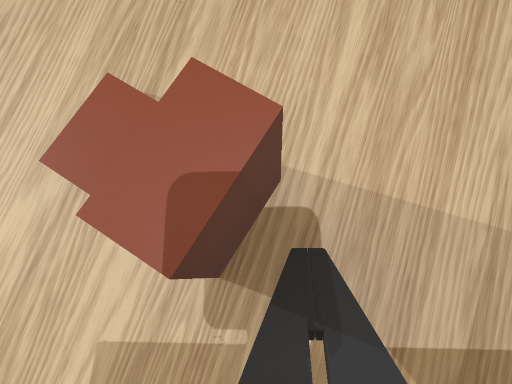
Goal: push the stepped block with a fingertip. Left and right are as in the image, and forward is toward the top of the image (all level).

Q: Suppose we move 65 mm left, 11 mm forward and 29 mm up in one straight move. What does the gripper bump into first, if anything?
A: The stepped block
